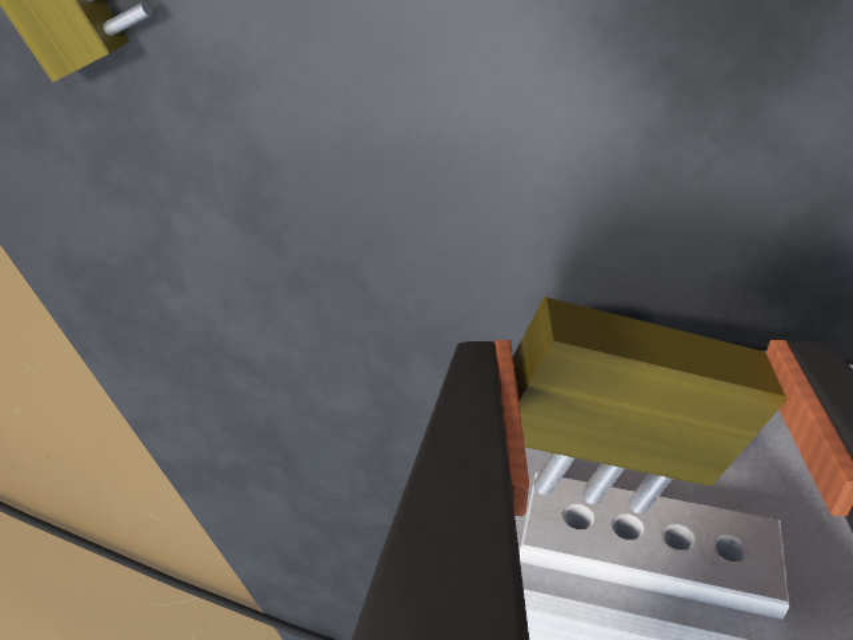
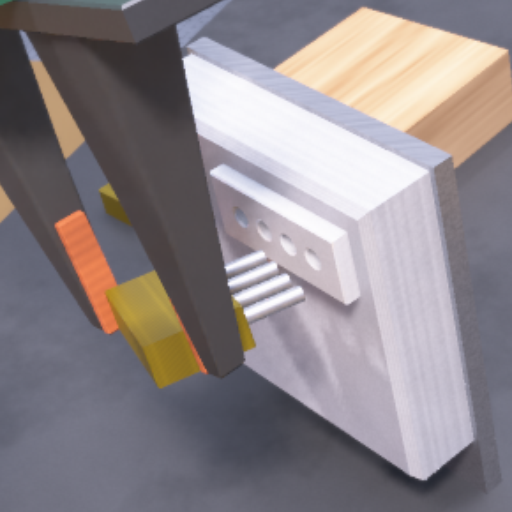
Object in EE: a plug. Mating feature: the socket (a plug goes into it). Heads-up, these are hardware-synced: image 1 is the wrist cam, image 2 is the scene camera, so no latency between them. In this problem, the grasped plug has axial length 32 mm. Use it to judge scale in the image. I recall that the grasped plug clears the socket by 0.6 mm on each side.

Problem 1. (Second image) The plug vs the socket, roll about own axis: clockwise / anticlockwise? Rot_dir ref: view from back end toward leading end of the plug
Anticlockwise
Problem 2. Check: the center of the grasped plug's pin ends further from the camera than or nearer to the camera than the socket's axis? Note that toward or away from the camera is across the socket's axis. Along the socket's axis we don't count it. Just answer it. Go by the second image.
Nearer
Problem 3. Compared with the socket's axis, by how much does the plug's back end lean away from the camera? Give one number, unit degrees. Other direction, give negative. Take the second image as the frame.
14
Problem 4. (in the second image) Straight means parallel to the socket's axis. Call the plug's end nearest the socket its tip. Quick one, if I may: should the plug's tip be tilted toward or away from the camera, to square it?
Away
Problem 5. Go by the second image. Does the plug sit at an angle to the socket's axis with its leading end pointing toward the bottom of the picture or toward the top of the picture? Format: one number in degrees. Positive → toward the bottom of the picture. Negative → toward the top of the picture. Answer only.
11
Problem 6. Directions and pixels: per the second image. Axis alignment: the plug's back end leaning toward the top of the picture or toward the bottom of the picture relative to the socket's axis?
Up
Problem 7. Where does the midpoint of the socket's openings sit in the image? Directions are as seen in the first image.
(652, 532)
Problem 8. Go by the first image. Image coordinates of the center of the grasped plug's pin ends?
(567, 491)
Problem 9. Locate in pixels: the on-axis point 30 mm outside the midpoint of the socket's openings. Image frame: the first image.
(690, 394)
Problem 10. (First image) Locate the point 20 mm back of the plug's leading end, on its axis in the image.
(624, 406)
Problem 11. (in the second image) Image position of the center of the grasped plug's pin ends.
(282, 274)
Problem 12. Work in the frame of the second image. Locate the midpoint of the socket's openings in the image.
(275, 237)
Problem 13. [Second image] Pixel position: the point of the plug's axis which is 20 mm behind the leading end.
(188, 313)
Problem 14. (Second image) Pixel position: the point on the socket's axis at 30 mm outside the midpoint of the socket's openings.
(159, 313)
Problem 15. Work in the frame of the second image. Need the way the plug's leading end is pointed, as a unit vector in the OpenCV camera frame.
[0.88, -0.39, 0.29]
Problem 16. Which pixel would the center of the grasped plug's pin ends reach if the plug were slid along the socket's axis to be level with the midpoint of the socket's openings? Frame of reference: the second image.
(317, 250)
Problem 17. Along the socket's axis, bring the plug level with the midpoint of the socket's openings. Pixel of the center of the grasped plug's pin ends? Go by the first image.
(560, 529)
